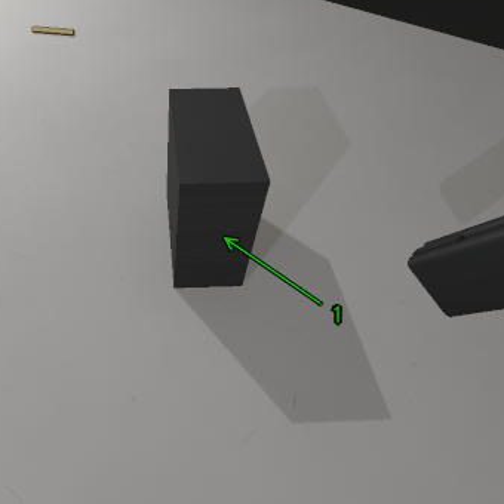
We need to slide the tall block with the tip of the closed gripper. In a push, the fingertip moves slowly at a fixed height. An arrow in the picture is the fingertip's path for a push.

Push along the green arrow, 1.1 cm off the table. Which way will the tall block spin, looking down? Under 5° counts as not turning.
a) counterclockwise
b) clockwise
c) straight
b
